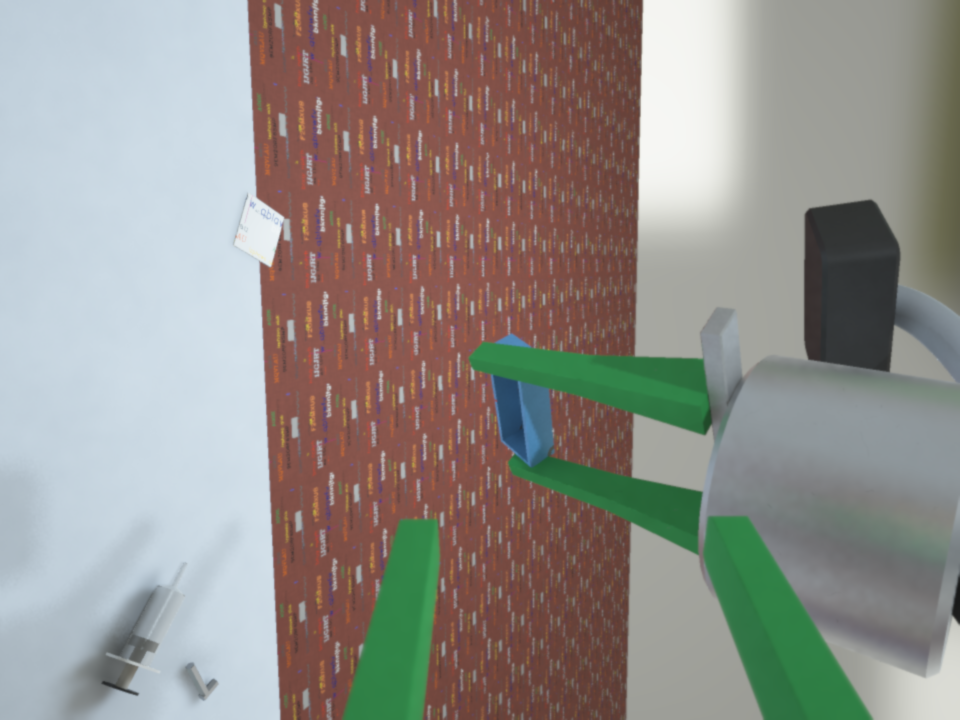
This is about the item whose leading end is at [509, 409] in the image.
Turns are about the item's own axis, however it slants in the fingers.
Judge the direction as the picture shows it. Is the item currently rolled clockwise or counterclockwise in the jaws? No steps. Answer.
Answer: clockwise
